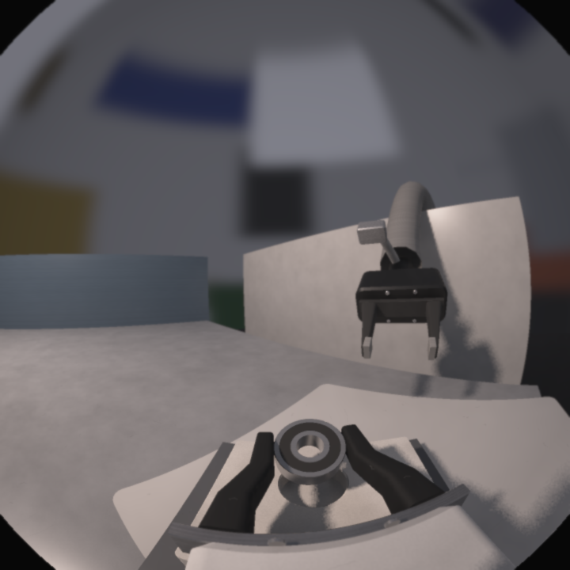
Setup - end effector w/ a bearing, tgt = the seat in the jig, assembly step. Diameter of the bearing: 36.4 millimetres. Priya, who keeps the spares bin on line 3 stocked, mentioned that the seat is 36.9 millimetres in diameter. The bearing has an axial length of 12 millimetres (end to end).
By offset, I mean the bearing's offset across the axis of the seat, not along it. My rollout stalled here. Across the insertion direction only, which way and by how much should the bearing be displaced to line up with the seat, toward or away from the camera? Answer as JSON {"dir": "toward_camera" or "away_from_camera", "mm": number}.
{"dir": "toward_camera", "mm": 7}
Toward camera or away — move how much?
7 mm toward the camera.
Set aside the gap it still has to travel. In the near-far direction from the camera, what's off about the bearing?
It's too far from the camera.
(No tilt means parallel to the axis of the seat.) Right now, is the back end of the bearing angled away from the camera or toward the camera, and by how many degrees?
Toward the camera, 21 degrees
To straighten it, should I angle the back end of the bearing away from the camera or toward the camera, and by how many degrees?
Away from the camera, 21 degrees
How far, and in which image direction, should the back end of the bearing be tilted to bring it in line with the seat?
3° to the left
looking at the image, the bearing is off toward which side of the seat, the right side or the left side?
the left side
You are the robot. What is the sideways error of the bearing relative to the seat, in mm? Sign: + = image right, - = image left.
-3 mm
